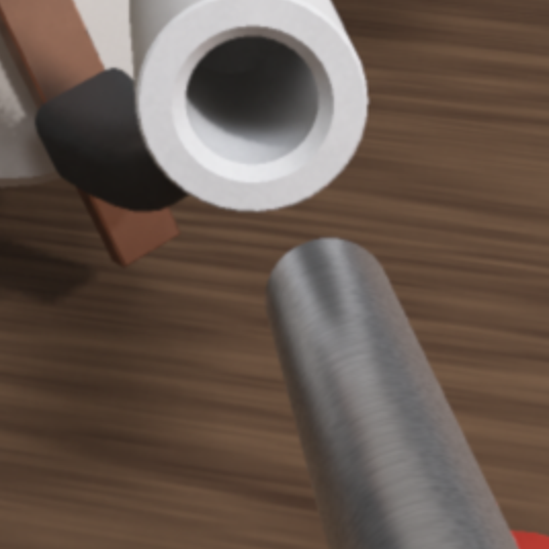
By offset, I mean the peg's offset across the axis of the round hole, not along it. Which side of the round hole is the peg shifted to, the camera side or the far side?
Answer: The far side, 17.4 mm.
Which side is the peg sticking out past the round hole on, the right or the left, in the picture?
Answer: right
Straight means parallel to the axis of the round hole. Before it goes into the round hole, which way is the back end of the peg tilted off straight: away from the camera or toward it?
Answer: The back end is tilted 5.1° toward the camera.
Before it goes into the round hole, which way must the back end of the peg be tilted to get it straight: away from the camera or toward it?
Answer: The back end must be tilted 5.1° away from the camera.
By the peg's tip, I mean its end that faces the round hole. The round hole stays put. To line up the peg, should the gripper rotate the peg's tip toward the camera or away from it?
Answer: Rotate the tip 5.1° toward the camera.
